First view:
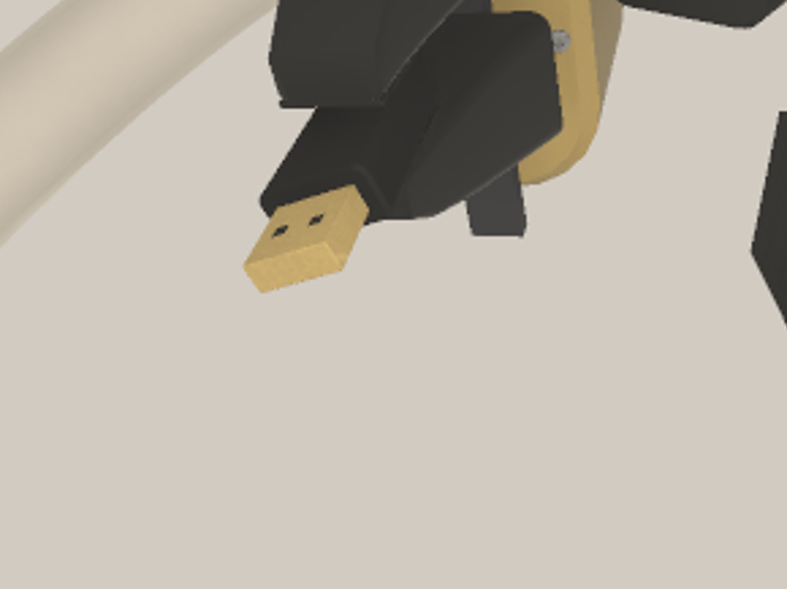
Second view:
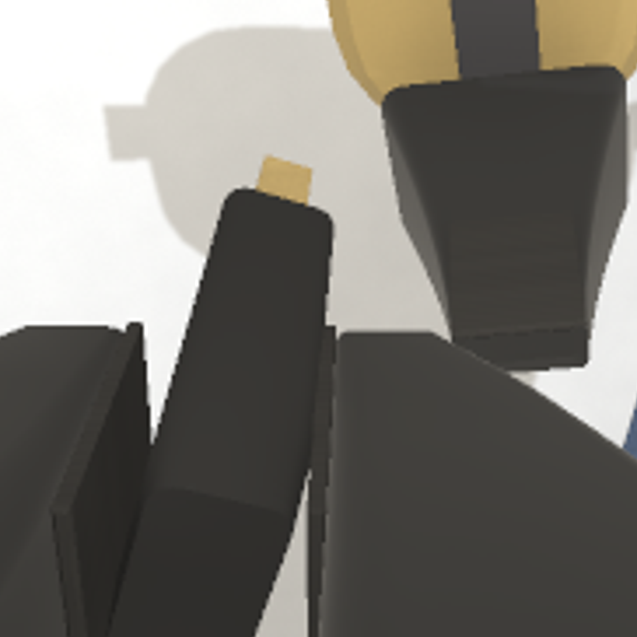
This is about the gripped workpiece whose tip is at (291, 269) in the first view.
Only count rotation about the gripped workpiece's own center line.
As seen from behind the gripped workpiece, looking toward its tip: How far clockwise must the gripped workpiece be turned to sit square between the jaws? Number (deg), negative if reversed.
-16
